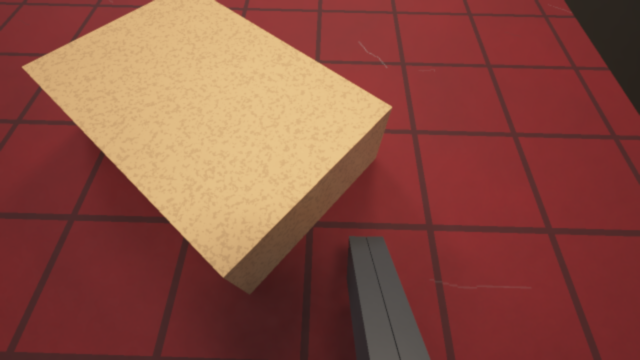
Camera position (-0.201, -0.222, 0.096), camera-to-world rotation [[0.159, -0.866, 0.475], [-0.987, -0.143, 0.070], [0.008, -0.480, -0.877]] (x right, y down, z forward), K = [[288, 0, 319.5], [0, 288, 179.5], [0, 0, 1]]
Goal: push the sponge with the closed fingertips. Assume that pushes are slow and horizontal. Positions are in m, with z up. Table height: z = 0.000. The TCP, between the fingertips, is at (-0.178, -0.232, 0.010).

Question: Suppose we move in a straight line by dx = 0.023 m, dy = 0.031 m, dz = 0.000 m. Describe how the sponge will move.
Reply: It slides along with almost no turn.
